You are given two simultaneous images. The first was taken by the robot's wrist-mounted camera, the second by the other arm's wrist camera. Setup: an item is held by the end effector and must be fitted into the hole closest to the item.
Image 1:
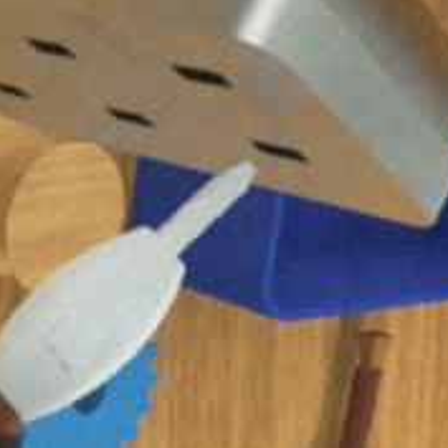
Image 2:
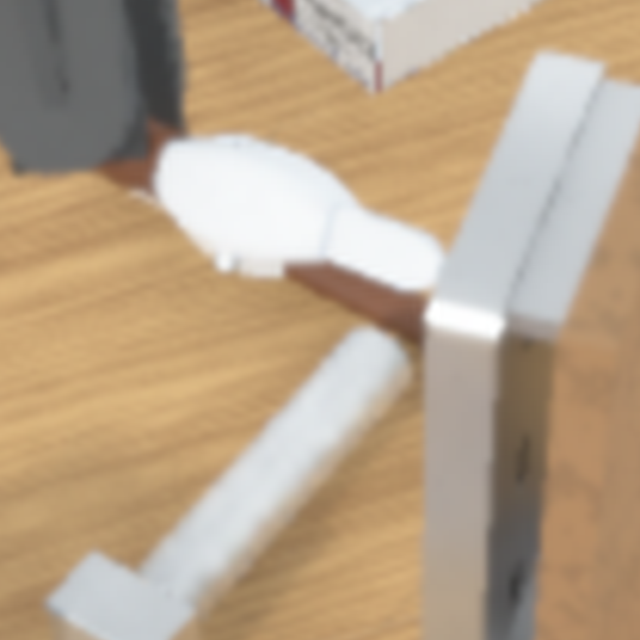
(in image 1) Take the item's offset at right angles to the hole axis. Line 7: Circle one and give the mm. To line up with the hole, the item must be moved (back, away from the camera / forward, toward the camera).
Back, away from the camera, 3.4 mm
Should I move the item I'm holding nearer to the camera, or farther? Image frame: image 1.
I should move it farther.
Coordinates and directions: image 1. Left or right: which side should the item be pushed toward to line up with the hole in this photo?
right
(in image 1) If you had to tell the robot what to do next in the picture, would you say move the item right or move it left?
I'd say move it right.
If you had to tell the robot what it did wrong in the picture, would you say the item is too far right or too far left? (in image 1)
I'd say it's too far left.
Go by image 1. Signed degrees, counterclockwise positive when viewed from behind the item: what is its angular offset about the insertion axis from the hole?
+37.6
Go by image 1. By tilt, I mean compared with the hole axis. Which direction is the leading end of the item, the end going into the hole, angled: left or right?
right
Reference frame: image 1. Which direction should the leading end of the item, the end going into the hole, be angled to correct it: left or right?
left
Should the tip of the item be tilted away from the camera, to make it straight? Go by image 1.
No
